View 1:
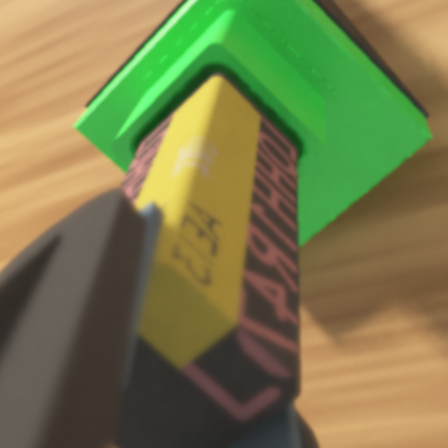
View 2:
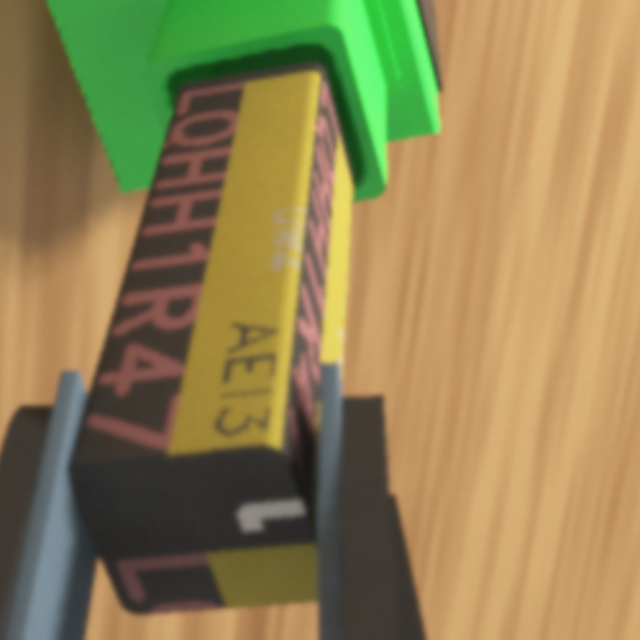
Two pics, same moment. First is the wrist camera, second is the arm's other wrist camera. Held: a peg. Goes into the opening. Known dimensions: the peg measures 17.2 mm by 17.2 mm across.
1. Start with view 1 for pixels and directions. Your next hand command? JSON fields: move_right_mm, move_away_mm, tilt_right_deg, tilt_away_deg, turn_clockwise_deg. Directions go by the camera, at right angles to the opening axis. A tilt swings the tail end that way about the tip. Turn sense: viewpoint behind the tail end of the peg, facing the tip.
{"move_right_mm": -0.2, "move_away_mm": 0.3, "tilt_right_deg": -1, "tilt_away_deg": 0, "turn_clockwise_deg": -2}
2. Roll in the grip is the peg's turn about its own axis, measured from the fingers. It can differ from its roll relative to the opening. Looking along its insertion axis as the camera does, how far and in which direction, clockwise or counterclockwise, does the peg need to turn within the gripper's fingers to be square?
It needs to turn 9° clockwise in the fingers.
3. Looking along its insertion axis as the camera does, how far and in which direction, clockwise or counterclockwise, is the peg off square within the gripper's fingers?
It's 9° counterclockwise off square in the fingers.
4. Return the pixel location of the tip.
(218, 148)
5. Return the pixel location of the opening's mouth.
(217, 149)
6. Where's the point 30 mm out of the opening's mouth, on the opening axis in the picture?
(187, 242)
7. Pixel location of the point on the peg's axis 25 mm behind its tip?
(201, 223)
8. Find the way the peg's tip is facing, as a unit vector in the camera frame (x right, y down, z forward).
[0.09, -0.42, 0.90]
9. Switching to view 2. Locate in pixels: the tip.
(266, 136)
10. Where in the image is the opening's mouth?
(265, 131)
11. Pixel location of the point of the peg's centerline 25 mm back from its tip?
(242, 276)
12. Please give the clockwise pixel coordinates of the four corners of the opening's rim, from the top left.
(160, 75), (327, 41), (368, 185), (209, 214)
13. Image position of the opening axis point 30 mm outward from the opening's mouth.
(240, 299)
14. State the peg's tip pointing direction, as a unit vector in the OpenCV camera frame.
[0.10, -0.47, 0.88]
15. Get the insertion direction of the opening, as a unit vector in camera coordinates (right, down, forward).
[0.09, -0.45, 0.89]
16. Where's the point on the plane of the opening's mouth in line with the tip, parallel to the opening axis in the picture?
(266, 133)
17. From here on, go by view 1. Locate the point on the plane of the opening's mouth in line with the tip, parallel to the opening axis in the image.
(219, 147)
